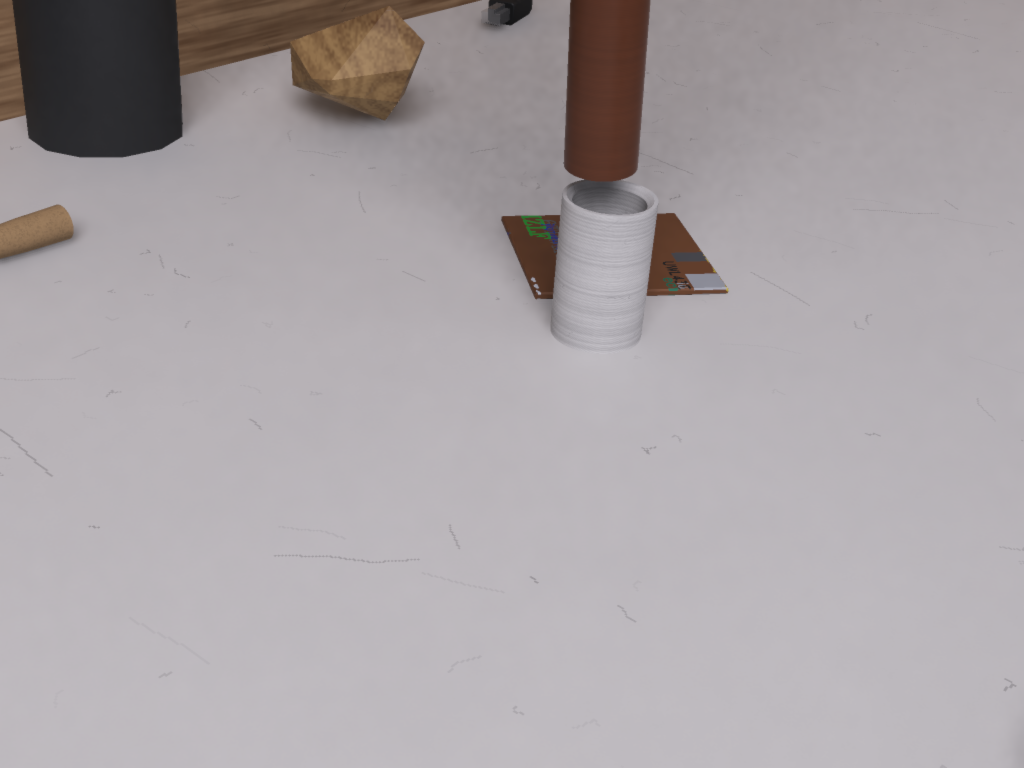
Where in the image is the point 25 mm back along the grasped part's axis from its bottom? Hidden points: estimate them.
[605, 90]
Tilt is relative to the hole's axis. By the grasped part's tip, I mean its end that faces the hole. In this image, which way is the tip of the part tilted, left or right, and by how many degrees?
Right, 2 degrees
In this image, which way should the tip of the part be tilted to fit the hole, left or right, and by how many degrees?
Left, 2 degrees
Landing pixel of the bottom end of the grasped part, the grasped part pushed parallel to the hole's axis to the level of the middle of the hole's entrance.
[597, 196]
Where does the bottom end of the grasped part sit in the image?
[600, 165]
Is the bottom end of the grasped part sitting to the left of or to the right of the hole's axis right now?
left
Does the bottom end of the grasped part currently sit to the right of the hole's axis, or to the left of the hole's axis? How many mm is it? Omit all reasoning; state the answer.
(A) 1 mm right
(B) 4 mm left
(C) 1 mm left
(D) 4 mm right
B
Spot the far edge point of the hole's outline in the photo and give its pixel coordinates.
[611, 182]
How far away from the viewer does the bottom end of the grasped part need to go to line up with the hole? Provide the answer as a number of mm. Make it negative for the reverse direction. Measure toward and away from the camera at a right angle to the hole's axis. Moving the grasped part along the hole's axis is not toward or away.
1
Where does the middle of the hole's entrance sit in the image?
[610, 196]
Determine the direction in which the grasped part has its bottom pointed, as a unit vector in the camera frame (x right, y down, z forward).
[-0.01, 0.82, 0.57]
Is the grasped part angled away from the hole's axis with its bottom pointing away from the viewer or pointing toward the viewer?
away
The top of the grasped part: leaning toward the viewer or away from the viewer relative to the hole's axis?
toward
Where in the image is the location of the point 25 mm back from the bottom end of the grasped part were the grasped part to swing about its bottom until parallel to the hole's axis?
[608, 88]
